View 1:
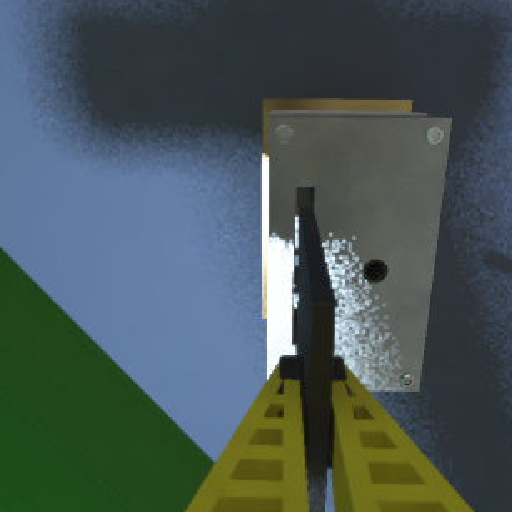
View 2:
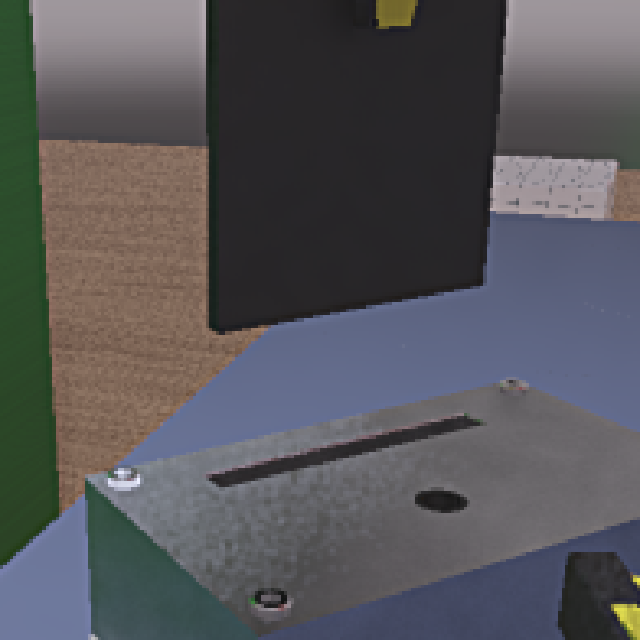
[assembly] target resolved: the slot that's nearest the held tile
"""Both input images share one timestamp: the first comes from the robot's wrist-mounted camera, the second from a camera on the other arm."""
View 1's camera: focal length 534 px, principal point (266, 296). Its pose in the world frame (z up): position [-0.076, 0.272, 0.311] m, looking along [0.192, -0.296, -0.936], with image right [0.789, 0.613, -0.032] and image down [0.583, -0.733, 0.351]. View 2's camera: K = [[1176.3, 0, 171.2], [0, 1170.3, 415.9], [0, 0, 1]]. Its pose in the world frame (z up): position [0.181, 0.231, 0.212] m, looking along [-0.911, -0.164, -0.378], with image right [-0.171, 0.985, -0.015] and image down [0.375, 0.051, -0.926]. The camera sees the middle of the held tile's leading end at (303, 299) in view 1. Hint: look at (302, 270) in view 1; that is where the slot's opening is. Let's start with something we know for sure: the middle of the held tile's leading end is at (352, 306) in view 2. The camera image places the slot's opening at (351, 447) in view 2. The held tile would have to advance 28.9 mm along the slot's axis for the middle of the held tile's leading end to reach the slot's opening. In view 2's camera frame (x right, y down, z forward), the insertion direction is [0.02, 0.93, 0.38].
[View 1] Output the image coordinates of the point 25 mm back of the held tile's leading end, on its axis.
(306, 330)
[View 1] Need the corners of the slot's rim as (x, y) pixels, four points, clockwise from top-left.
(296, 186), (314, 186), (308, 345), (292, 344)
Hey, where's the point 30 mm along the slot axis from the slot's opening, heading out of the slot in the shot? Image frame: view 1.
(305, 298)
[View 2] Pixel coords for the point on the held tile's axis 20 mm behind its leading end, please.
(357, 201)
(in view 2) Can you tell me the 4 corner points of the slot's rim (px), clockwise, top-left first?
(204, 474), (463, 413), (484, 423), (221, 487)
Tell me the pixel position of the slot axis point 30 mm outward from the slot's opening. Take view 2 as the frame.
(357, 301)
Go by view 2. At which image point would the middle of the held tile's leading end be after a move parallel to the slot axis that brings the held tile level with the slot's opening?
(346, 447)
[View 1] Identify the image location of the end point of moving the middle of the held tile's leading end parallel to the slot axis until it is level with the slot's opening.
(301, 271)
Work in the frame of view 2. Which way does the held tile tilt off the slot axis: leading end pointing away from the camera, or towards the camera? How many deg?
0.1° away
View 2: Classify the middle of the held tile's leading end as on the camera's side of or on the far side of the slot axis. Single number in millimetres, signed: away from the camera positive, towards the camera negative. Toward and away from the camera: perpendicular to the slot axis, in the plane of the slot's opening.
0.1
